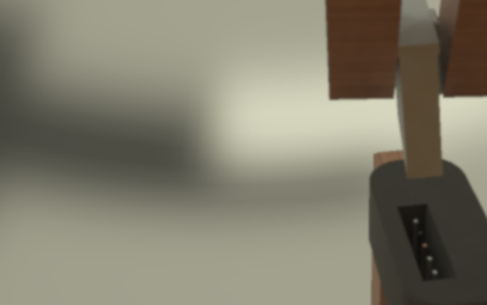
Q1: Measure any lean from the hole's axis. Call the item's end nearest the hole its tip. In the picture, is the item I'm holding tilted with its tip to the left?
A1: No
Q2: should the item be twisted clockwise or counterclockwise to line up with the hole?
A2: counterclockwise
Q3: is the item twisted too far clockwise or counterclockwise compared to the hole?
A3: clockwise
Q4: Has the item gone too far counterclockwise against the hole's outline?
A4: No
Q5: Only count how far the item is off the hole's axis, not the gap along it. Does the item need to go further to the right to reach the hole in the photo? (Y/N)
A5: Y
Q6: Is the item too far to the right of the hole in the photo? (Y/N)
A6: N
